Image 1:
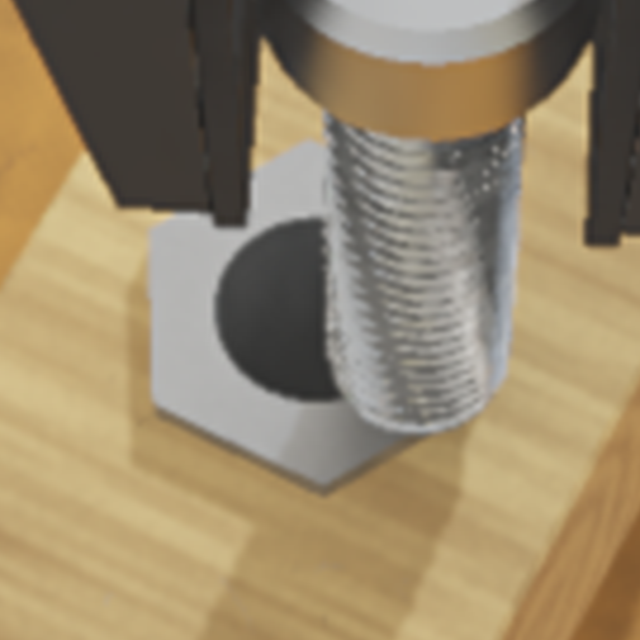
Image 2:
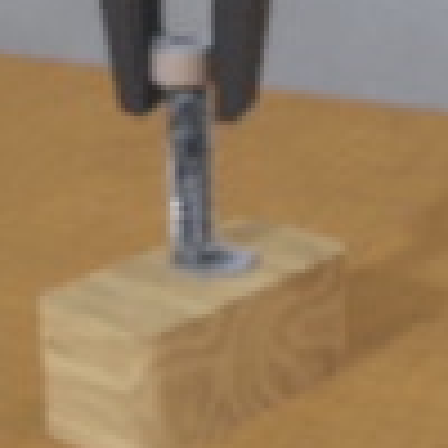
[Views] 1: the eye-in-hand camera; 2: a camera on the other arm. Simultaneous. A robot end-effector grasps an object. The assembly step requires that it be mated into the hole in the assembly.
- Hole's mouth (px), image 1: [315, 308]
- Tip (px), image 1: [418, 356]
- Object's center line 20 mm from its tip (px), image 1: [422, 187]
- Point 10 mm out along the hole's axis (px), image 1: [313, 229]
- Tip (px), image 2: [191, 245]
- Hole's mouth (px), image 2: [212, 257]
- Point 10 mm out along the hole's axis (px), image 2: [211, 215]
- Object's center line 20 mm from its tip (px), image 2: [189, 161]
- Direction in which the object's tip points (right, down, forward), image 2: [0.00, 0.89, 0.46]
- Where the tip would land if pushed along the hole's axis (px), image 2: [191, 250]
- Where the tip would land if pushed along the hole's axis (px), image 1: [418, 364]
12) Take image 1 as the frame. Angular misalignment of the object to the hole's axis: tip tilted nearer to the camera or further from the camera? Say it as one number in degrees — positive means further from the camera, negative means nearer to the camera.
-1
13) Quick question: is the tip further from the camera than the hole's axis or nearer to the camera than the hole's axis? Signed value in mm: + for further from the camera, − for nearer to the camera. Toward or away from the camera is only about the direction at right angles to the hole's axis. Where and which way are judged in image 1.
-3.4
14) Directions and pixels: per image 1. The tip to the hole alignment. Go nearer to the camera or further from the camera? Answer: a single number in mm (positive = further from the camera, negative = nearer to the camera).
3.4
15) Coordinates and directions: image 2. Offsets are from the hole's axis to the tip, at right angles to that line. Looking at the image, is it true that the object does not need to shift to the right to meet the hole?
No
